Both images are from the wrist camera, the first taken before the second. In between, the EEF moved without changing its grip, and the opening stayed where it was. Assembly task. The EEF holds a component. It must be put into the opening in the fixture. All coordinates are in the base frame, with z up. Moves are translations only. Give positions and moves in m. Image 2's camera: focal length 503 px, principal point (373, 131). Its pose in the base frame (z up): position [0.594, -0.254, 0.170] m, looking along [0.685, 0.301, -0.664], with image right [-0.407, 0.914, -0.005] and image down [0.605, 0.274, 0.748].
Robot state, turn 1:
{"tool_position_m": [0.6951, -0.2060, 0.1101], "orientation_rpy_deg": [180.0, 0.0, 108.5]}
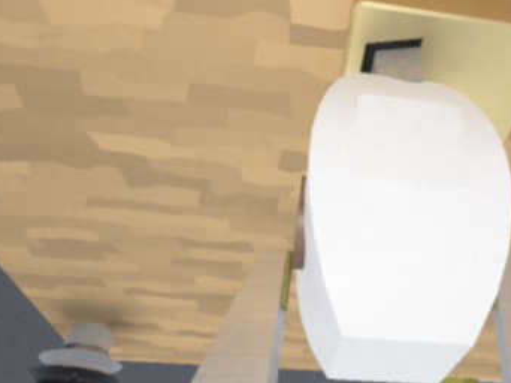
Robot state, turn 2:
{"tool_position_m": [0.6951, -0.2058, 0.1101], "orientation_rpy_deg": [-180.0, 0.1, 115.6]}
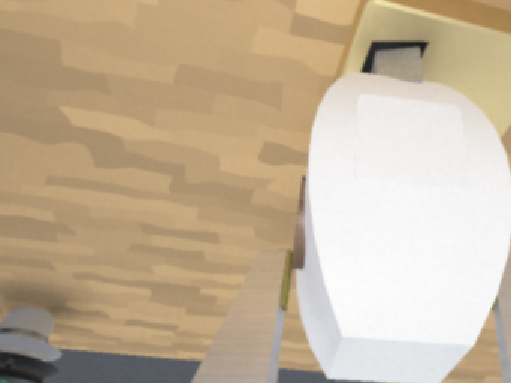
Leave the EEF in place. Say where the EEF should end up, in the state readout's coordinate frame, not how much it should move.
[0.6951, -0.2058, 0.1101]

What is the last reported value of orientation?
[-180.0, 0.1, 115.6]
